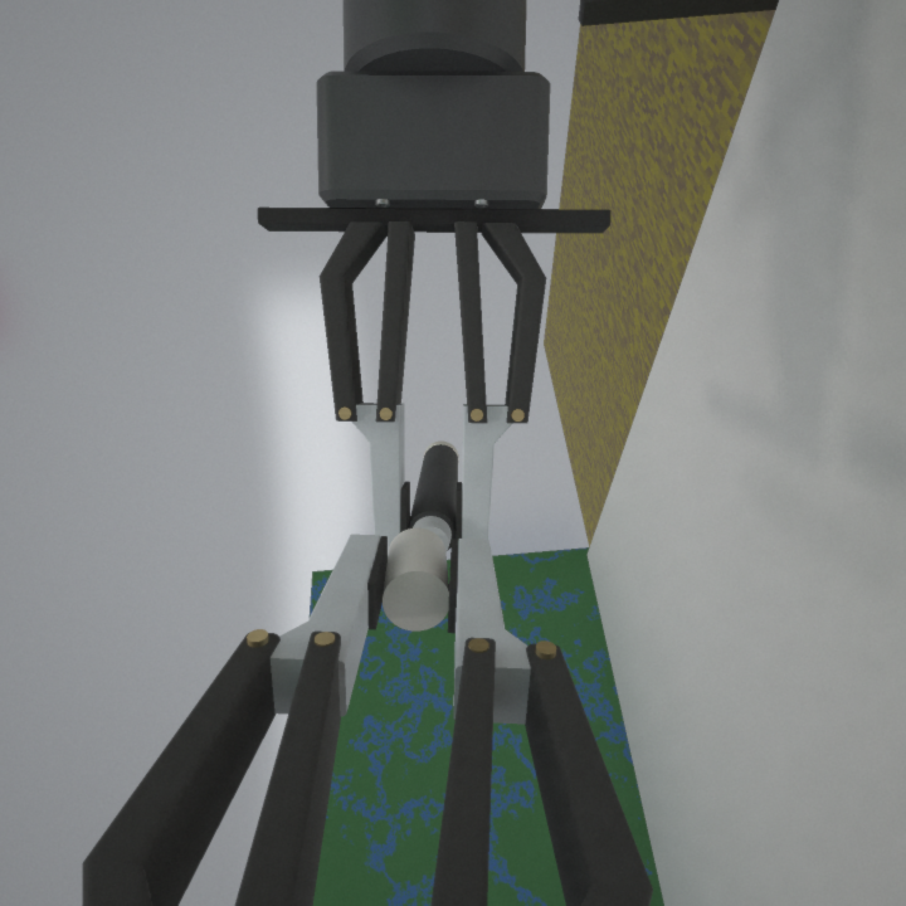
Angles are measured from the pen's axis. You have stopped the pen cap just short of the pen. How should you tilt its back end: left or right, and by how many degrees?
Left, 4.0°

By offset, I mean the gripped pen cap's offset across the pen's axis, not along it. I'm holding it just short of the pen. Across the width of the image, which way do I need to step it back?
To the right.

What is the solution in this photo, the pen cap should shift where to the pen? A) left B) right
B

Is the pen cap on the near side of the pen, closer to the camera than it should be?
Yes

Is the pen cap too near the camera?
Yes
